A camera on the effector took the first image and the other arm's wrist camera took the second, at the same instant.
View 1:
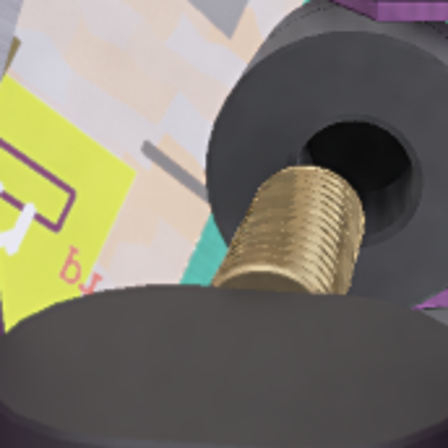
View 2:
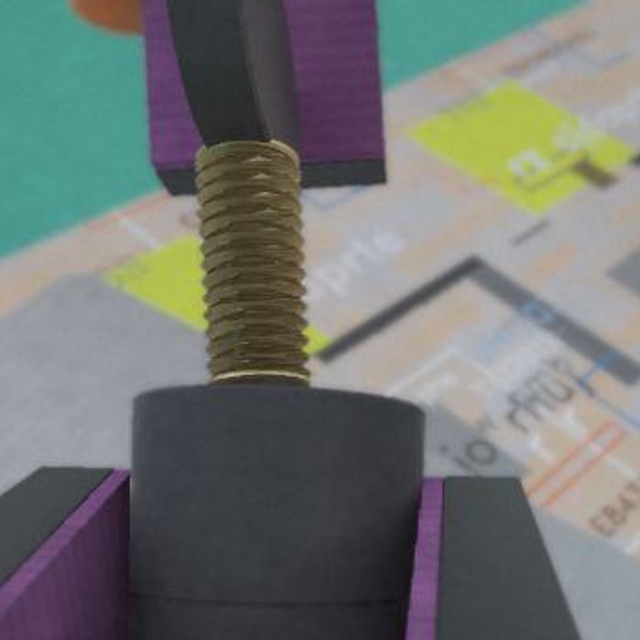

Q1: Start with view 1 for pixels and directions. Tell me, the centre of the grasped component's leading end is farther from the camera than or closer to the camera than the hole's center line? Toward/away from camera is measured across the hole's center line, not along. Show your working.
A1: View 1: tip at (308, 217), hole at (353, 181)
View 2: tip at (260, 388), hole at (282, 404)
Let g be the gap along the axis, d the offset away from view 1's camera, and s the offset to the right in view 1
s ≈ -2.5 mm
In view 1 it looks 2.9 mm out along the axis: 0.26 g + 0.96 d + 0.05 s = 2.9
In view 2 it looks 1.1 mm out along the axis: 0.99 g - 0.04 d + 0.11 s = 1.1
Solving: g = 1.5 mm, d = 2.7 mm
Final answer: Farther
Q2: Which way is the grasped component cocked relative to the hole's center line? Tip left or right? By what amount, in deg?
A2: 3° right
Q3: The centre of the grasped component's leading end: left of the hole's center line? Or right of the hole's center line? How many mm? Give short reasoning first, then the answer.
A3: Tip at (308, 217), hole at (353, 181)
Gap along the axis ≈ 1.5 mm
Pushed straight in, it lands at (310, 211)
Its miss has a component of 36.4 px left
Scale that way ≈ 14.41 px/mm
Offset = 36.4 / 14.41 = 2.5 mm
Final answer: 2.5 mm left
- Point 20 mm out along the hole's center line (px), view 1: (338, 274)
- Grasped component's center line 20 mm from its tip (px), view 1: (258, 346)
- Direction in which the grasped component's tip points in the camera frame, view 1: [0.03, -0.44, 0.90]
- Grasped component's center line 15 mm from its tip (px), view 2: (249, 192)
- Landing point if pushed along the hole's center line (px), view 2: (259, 408)
